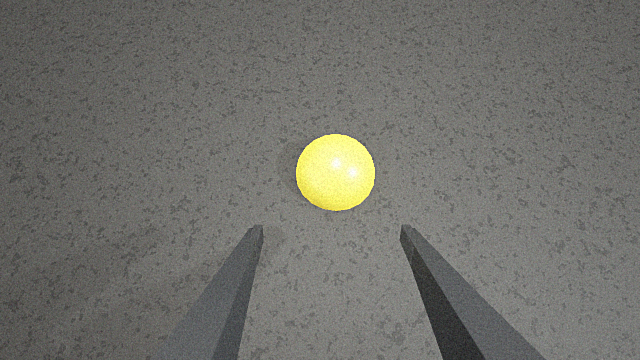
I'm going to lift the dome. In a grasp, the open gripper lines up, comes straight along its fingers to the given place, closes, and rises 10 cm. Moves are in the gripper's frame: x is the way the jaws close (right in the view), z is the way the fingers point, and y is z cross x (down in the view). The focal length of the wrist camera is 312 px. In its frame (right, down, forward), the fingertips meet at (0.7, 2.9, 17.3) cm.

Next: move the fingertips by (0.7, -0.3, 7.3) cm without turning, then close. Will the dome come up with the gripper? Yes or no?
No

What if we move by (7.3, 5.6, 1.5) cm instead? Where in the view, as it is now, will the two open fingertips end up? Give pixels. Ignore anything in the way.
(380, 290) and (491, 290)

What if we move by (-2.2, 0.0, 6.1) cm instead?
(245, 185) and (349, 185)
